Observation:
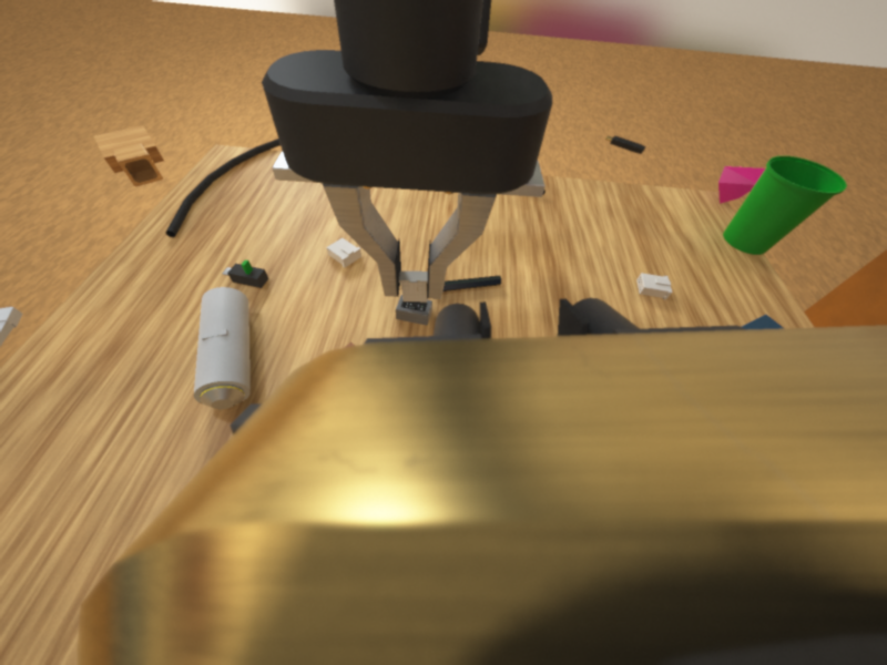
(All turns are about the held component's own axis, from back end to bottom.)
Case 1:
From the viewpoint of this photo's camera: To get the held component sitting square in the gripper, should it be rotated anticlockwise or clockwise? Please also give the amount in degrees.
0°
